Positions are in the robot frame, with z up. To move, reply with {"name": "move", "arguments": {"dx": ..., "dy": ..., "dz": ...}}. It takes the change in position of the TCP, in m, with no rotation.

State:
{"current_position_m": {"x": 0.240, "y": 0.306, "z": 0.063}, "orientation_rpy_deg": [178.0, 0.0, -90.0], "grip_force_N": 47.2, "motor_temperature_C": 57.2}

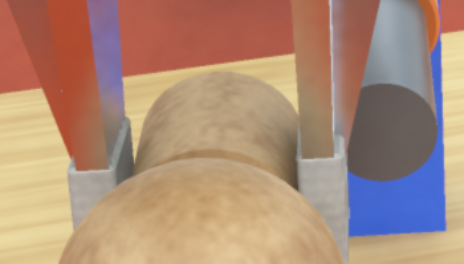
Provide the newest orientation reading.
[178.0, 0.0, -90.0]
